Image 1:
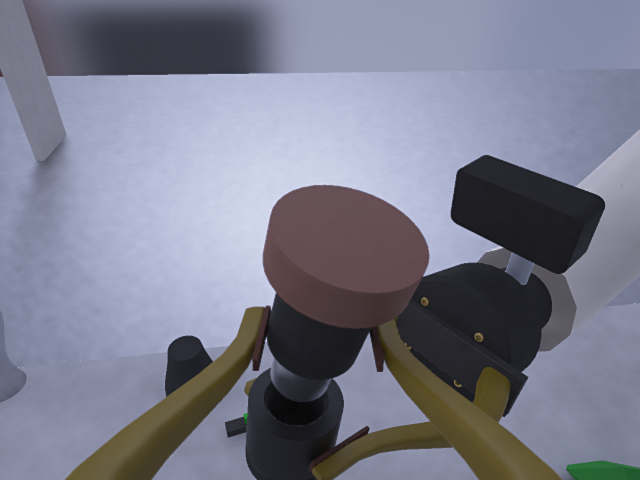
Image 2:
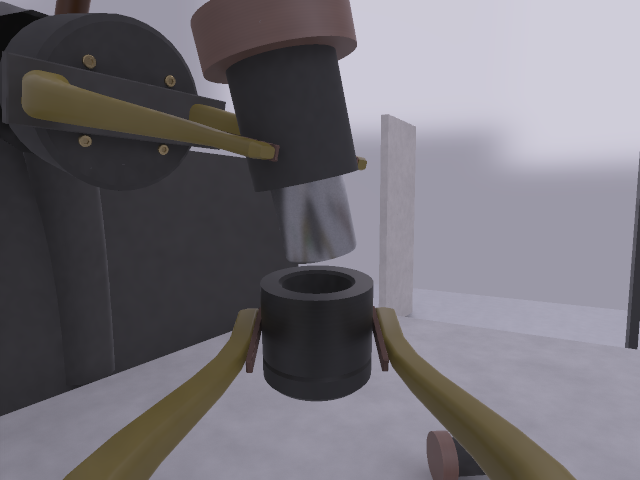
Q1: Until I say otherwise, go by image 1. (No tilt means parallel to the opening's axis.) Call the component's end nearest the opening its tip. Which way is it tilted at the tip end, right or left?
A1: left
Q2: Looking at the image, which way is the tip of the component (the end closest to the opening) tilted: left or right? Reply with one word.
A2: left
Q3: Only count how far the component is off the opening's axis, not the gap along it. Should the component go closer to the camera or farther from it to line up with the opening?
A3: Closer
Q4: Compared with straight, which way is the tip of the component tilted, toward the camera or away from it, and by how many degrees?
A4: Away from the camera, 10°
